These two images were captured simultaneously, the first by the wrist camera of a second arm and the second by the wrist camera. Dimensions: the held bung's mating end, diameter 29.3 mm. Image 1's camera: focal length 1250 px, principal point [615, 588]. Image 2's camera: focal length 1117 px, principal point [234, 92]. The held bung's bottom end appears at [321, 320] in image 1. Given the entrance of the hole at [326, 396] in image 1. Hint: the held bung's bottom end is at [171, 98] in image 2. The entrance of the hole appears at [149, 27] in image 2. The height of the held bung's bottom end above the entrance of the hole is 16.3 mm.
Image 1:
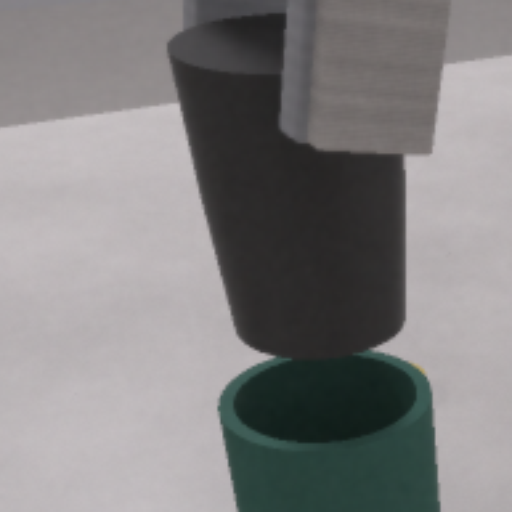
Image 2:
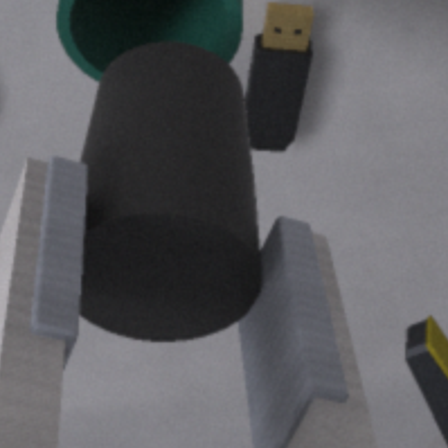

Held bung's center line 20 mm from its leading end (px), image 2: [166, 179]
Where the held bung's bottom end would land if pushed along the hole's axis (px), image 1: [332, 411]
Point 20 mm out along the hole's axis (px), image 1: [311, 284]

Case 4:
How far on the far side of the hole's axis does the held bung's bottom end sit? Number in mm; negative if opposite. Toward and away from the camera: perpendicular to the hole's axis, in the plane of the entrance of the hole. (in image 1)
-5.4
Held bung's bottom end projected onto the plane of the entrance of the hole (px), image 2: [174, 40]
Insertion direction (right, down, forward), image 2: [0.00, -0.67, 0.74]
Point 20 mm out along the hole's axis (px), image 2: [143, 99]

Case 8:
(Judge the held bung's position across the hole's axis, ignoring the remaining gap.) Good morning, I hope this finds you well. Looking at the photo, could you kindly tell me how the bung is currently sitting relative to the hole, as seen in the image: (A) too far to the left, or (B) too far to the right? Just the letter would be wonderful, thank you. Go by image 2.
B

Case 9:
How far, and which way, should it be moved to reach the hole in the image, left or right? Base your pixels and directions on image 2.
4.8 mm left
